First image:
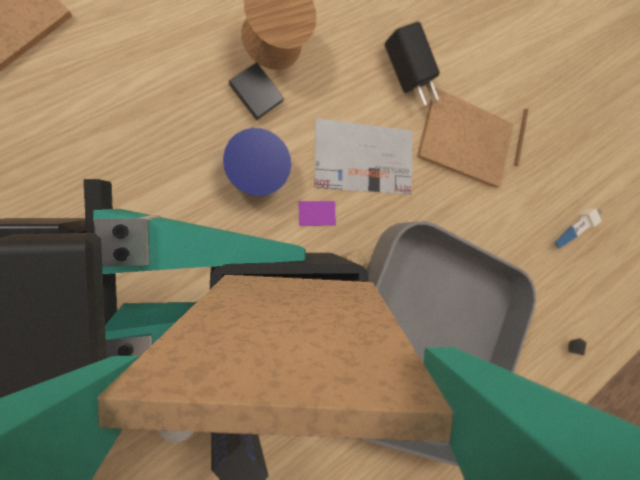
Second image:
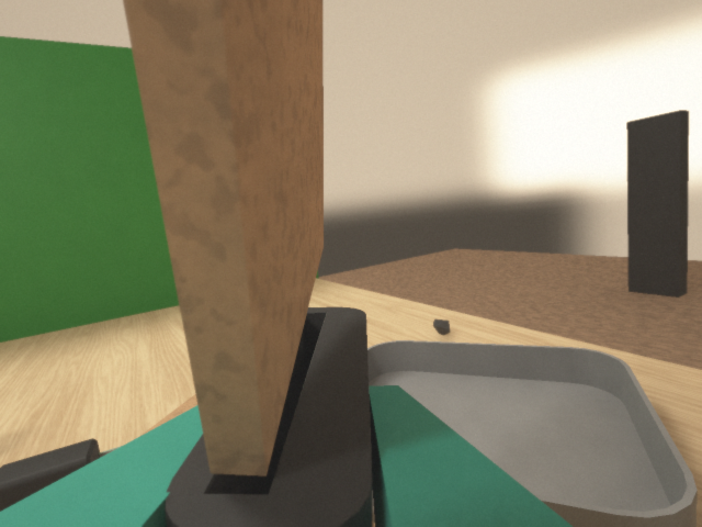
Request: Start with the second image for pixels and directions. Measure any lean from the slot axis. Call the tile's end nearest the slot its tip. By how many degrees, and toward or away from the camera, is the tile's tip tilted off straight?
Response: 15.8 degrees, away from the camera.
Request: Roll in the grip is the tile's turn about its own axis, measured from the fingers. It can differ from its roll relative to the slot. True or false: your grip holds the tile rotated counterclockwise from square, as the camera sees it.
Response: False
